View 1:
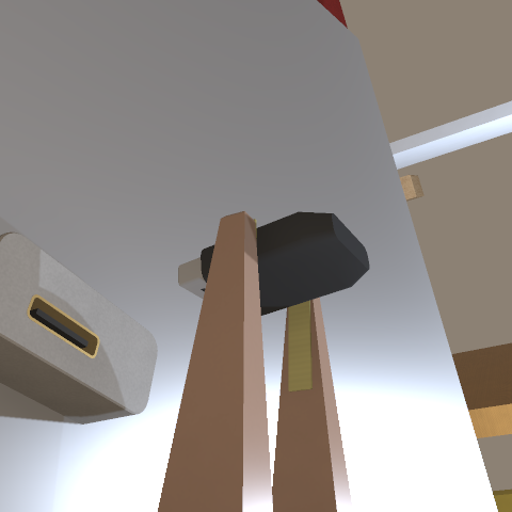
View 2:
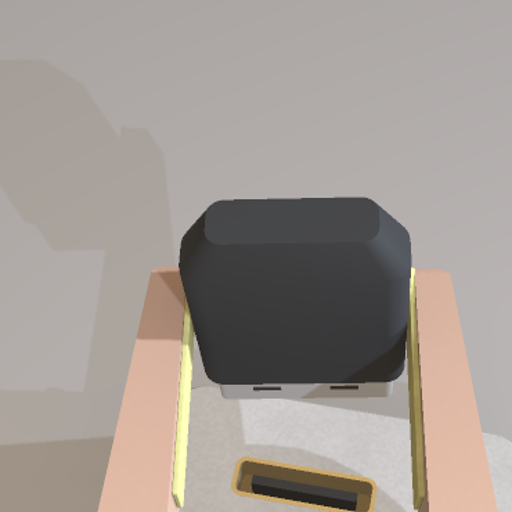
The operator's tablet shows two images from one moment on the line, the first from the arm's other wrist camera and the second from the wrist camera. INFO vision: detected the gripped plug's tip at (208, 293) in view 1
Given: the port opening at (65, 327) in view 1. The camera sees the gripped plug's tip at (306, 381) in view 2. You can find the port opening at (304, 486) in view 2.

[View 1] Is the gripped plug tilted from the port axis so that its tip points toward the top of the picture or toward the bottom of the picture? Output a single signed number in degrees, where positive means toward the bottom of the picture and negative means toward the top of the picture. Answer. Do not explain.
3
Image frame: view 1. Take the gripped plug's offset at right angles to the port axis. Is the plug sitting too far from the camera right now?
Yes
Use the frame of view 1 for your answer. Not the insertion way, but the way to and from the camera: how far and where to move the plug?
0.6 mm closer to the camera
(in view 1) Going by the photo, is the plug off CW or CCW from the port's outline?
It's off 10° CCW.
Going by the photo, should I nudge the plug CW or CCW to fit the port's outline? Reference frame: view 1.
Nudge it 10° CW.
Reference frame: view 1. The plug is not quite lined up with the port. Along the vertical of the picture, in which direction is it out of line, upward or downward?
Downward
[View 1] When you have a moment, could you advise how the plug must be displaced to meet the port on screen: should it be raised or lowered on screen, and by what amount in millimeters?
Raised, 1.3 mm
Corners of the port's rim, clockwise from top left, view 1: (35, 295), (98, 338), (93, 357), (28, 314)
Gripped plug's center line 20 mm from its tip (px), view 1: (282, 267)
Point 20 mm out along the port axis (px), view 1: (124, 311)
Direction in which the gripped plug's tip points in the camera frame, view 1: [-0.86, 0.32, 0.39]
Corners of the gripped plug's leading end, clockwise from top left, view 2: (223, 365), (391, 363), (392, 398), (221, 400)
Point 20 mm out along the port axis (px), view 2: (301, 443)
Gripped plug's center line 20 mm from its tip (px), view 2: (299, 304)
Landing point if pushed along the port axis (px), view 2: (311, 491)
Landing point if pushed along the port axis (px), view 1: (68, 332)
